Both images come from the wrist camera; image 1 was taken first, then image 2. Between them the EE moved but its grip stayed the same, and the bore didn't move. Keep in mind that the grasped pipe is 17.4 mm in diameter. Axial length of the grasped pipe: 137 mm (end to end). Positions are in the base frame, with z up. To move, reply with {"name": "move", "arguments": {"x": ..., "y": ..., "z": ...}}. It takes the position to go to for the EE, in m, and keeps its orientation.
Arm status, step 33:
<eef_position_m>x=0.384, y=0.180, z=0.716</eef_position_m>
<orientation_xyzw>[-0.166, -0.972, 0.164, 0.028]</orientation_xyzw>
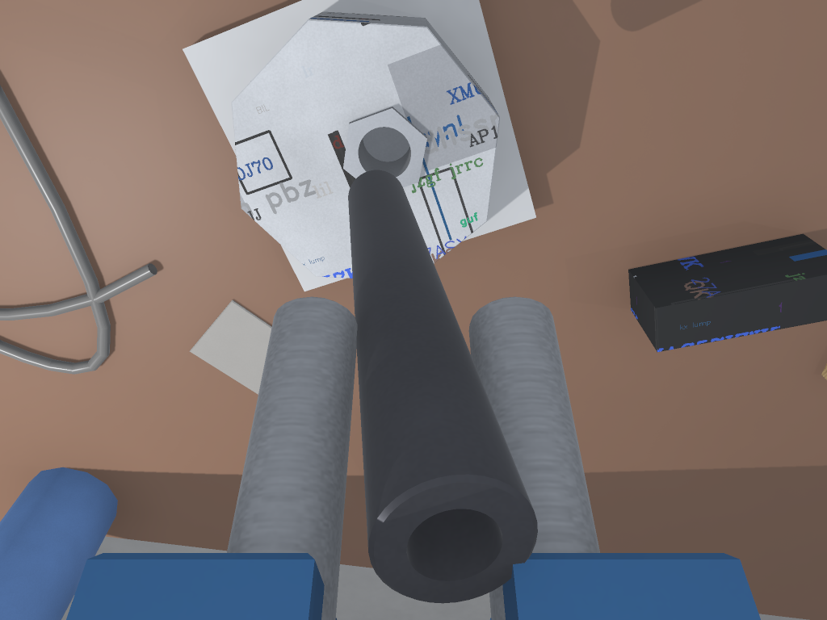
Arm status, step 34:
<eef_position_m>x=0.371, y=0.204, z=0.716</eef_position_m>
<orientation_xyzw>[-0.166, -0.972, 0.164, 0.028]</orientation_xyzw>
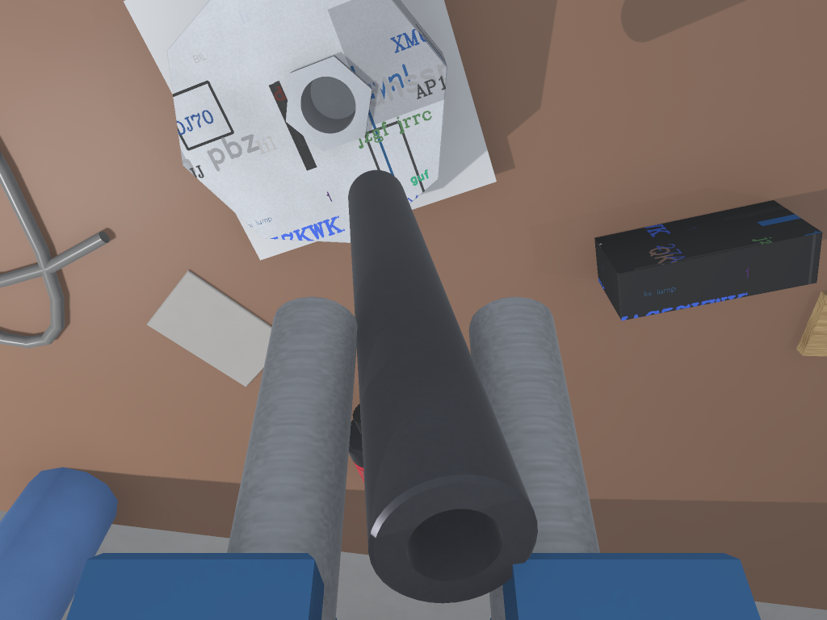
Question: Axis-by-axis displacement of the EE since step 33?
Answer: x=-0.013, y=0.024, z=0.000

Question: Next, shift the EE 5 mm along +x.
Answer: {"name": "move", "arguments": {"x": 0.376, "y": 0.204, "z": 0.716}}
